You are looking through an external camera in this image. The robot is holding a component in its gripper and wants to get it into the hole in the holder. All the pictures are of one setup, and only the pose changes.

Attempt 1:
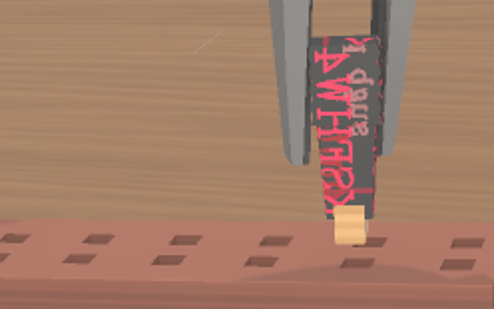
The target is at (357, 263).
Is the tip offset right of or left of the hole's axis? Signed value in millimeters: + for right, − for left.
-1
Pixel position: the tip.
(351, 237)
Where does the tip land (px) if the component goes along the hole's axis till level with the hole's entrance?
(352, 270)

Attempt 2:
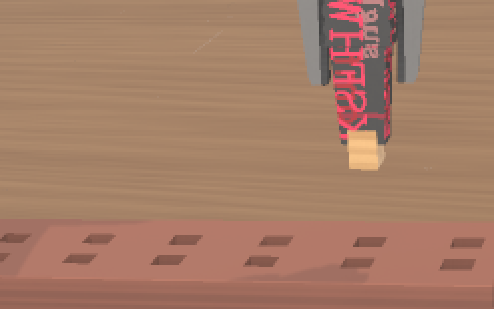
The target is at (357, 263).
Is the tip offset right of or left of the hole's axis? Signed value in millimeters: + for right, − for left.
3
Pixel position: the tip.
(367, 164)
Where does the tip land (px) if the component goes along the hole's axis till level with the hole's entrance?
(371, 261)

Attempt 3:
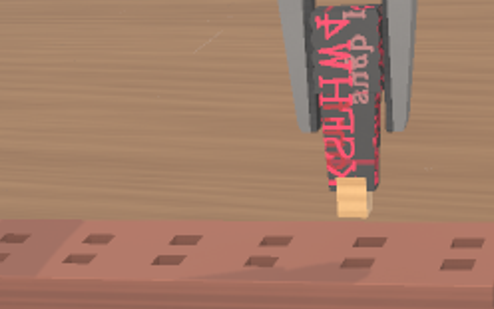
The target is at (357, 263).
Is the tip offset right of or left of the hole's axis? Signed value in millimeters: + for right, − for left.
0
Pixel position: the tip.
(355, 213)
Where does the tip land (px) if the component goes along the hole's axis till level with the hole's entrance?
(357, 263)

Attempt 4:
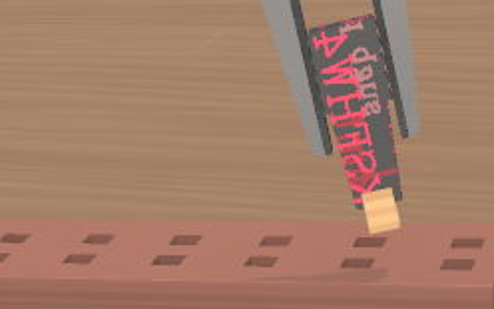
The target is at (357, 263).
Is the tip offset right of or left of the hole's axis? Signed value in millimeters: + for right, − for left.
6
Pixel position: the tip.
(385, 227)
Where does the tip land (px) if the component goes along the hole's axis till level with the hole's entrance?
(386, 269)

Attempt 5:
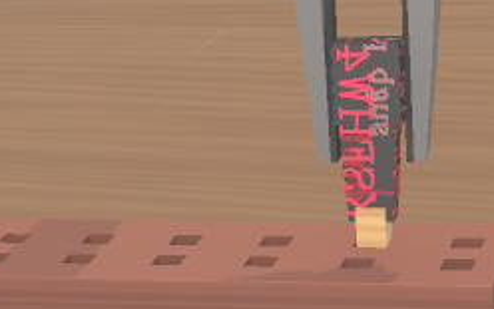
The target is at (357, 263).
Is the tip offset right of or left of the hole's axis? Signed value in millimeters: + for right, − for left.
3
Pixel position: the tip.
(374, 242)
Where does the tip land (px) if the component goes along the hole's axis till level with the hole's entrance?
(375, 266)

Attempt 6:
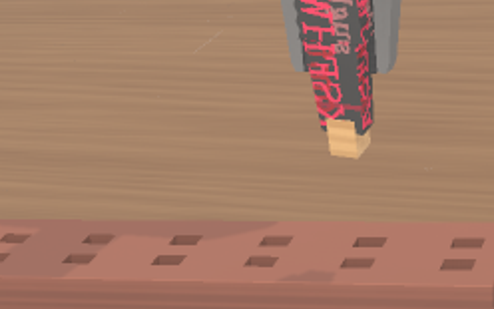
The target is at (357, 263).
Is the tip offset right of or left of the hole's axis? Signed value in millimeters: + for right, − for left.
0
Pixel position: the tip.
(350, 149)
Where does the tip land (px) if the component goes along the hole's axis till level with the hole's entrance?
(355, 265)
